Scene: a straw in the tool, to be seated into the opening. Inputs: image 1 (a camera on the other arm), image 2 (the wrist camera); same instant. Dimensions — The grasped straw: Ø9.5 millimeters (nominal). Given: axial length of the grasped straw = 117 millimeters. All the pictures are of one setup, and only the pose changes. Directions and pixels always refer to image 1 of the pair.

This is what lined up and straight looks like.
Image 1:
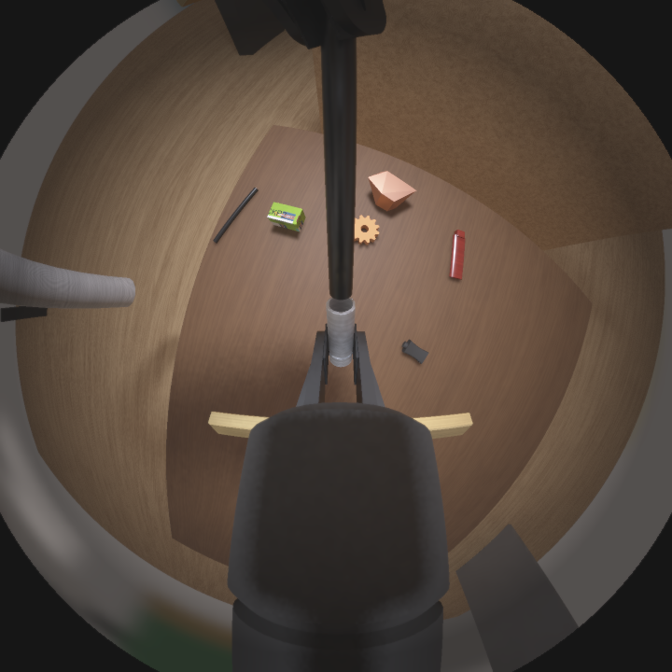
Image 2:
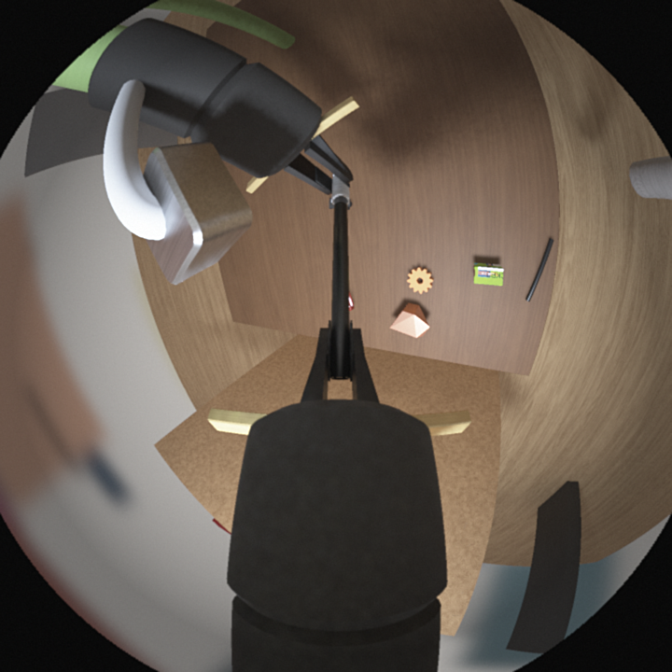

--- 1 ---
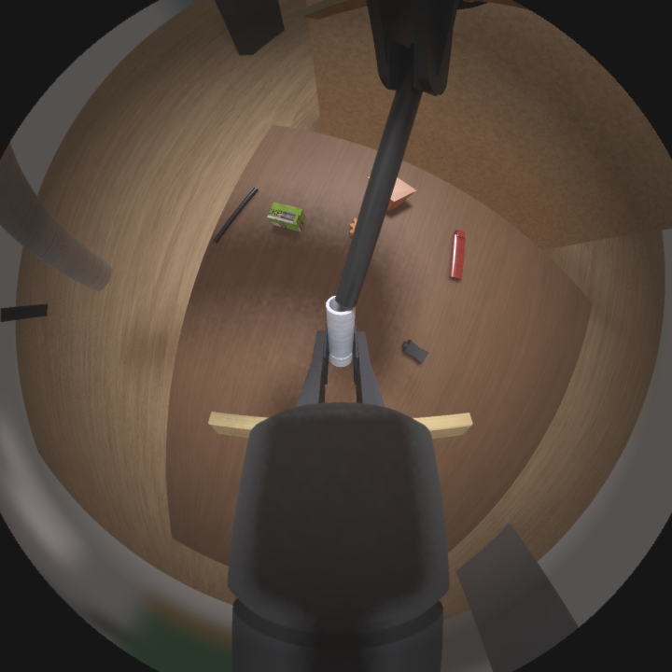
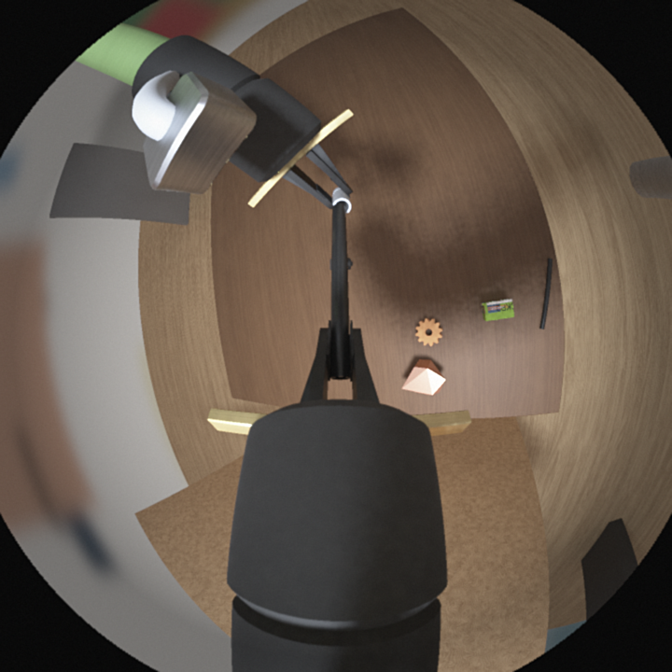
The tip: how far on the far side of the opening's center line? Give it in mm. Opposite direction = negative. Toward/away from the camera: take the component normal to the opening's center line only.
-1.1
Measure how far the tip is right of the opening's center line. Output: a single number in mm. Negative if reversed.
2.0
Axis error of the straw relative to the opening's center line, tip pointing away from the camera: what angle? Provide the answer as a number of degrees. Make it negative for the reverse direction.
-16.2
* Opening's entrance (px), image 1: (340, 303)

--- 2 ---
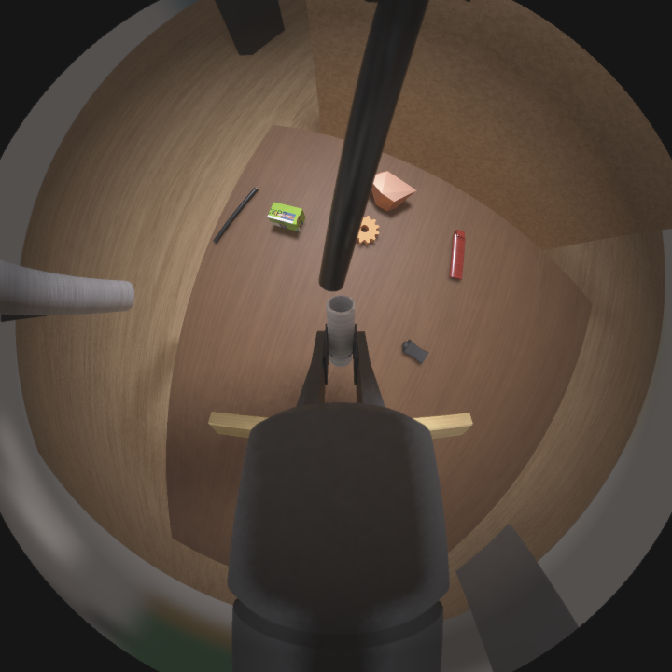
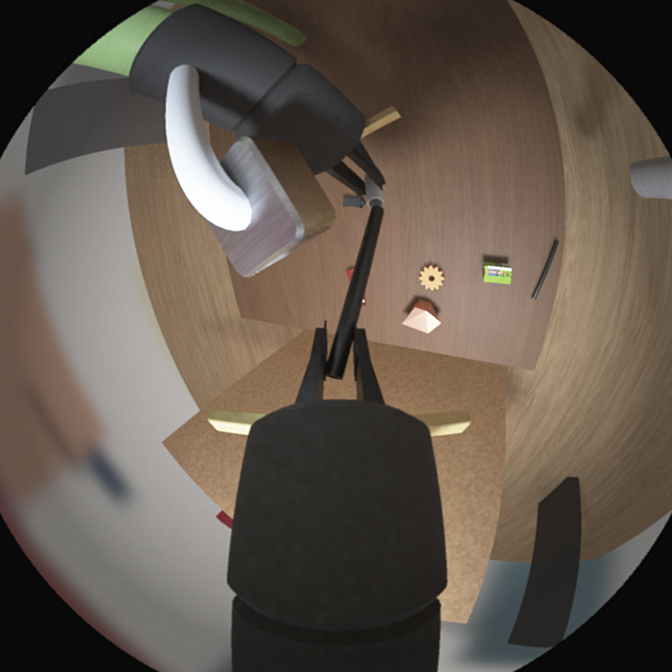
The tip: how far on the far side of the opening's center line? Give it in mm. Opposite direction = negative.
-5.3
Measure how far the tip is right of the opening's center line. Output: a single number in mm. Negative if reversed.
-3.6
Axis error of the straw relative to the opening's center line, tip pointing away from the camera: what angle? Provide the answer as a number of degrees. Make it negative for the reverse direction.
10.3
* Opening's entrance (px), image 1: (340, 303)

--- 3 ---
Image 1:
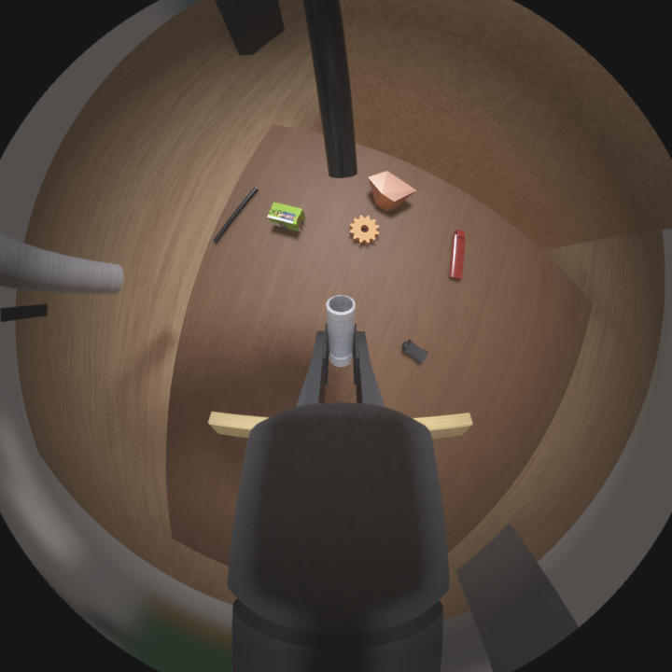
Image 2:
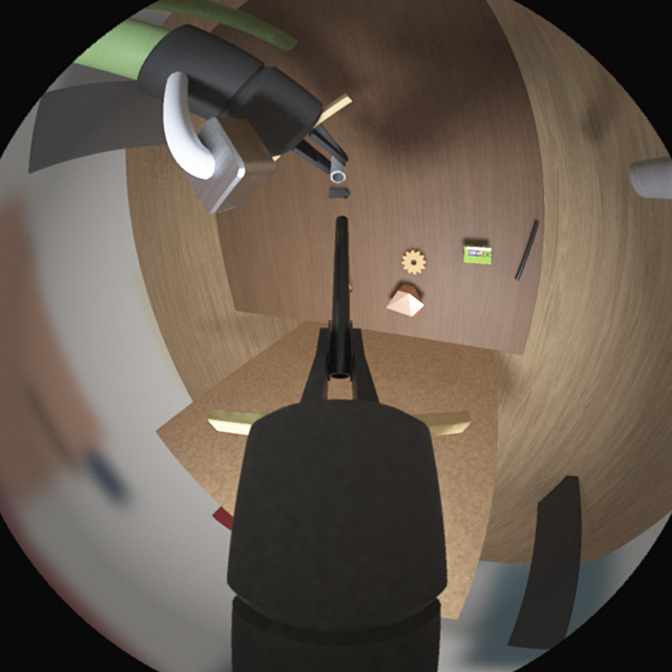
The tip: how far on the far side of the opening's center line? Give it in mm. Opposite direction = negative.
6.4
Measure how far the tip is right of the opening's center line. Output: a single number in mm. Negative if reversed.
0.8
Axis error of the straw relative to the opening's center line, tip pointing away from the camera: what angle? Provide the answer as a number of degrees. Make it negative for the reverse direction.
6.8
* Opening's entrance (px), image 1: (340, 303)
